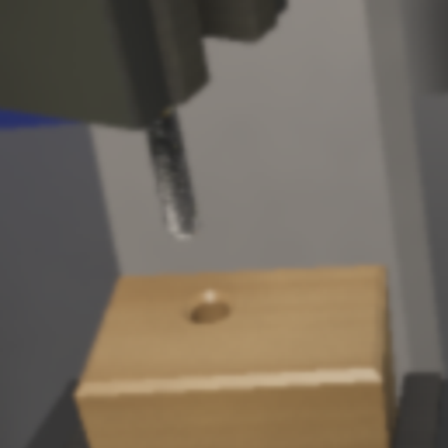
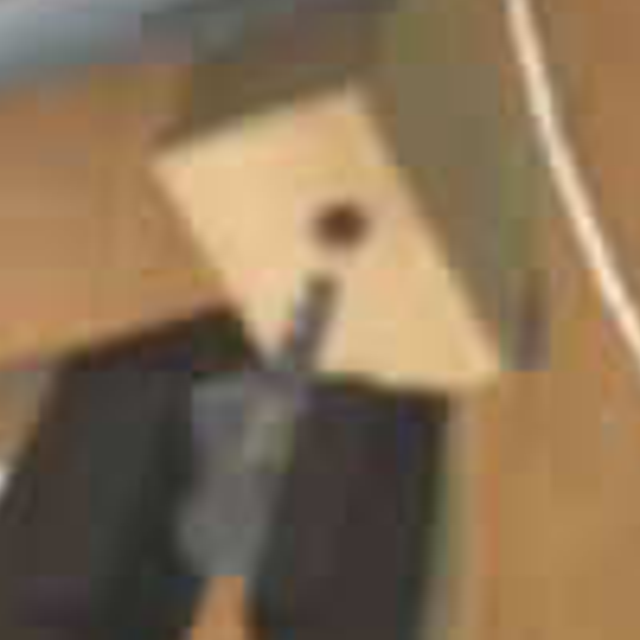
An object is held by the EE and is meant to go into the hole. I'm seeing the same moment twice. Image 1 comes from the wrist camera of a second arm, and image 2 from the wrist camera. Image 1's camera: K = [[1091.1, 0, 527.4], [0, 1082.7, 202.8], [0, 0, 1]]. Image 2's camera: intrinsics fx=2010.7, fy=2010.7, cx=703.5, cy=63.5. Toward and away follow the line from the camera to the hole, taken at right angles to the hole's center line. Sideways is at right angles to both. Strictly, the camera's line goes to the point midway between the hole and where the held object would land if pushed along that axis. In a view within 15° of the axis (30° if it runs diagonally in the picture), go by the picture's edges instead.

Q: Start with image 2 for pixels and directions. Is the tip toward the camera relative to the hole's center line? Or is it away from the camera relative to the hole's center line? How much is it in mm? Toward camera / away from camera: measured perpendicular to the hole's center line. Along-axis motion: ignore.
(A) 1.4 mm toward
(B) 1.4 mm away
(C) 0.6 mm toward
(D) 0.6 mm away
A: A

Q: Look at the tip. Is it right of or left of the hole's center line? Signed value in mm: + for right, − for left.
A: -0.4
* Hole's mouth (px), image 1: [209, 307]
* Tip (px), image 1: [183, 229]
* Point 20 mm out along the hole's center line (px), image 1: [182, 173]
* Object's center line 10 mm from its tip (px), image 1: [168, 159]
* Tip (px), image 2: [319, 287]
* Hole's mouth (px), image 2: [343, 229]
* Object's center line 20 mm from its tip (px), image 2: [272, 432]
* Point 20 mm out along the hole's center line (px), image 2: [303, 357]
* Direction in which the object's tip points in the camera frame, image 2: [0.02, -0.48, 0.87]
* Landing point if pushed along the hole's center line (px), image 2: [342, 216]
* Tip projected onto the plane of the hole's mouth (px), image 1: [198, 305]
